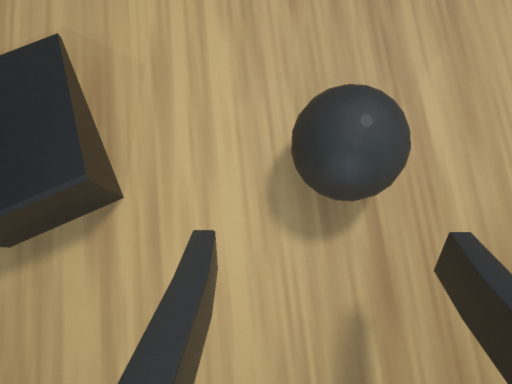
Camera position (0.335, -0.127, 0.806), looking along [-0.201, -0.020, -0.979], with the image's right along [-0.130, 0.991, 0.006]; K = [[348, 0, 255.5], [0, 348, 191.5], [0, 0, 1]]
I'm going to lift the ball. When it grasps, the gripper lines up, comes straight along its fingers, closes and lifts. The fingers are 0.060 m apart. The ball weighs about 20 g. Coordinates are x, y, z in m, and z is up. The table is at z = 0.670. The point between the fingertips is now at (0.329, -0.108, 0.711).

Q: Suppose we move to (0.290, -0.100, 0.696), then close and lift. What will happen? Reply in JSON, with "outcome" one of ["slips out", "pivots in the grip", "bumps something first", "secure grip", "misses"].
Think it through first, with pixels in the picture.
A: Open fingertips: (261, 139) and (440, 140)
Their height above the table: 0.026 m
Way in: clear.
The fingers overlap it by 0.016 m from their tips.
Width at the pads: 0.038 m
Once gripped, the pads press on it about 15° from head-on.
Weight: about 20 g
Center of mass: (348, 143)
The pads can hold that.
Answer: {"outcome": "secure grip"}

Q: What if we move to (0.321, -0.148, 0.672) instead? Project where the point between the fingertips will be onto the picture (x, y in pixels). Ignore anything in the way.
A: (204, 221)

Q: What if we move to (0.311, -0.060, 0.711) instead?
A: (509, 211)

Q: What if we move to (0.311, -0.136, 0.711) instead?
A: (235, 175)

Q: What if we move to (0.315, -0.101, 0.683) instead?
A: (335, 216)
